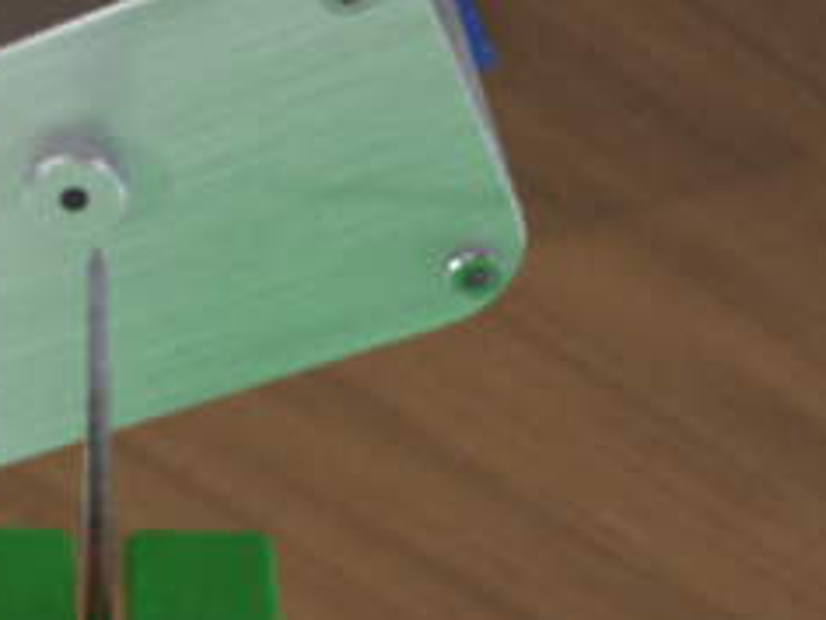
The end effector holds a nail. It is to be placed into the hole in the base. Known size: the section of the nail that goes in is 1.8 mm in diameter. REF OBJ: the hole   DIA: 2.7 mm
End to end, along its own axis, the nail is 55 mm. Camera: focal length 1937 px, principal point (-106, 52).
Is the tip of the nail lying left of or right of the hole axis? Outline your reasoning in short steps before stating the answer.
Tip at (96, 247), hole at (74, 199)
Gap along the axis ≈ 6.8 mm
Pushed straight in, it lands at (97, 201)
Its miss has a component of 22.9 px right
Scale that way ≈ 11.65 px/mm
Offset = 22.9 / 11.65 = 2.0 mm
Answer: right
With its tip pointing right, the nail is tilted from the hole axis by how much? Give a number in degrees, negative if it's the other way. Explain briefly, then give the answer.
Tip at (96, 247)
30 mm back along its center line: (97, 503)
If it were straight, that would be at (94, 502)
The difference has a component of 3.6 px right
At about 14.38 px/mm, that's 3.6 / 14.38 = 0.3 mm
Its tail end leans asin(0.3 / 30) = 1° that way, so its tip points left
Answer: -1
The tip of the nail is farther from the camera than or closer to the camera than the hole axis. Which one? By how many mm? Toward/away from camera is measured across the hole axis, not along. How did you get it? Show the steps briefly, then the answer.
Tip at (96, 247), hole at (74, 199)
Gap along the axis ≈ 6.8 mm
Pushed straight in, it lands at (97, 201)
Its miss has a component of 1.0 px farther from the camera
Scale that way ≈ 9.56 px/mm
Offset = 1.0 / 9.56 = 0.1 mm
Answer: farther, 0.1 mm
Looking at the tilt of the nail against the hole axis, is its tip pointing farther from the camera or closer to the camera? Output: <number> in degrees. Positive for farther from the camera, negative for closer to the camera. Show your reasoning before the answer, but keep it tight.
Tip at (96, 247)
30 mm back along its center line: (97, 503)
If it were straight, that would be at (94, 502)
The difference has a component of 1.4 px farther from the camera
At about 10.66 px/mm, that's 1.4 / 10.66 = 0.1 mm
Its tail end leans asin(0.1 / 30) = 0° that way
Answer: 0
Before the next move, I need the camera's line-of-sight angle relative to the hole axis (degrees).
35°
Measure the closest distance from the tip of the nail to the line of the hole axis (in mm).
2.0 mm
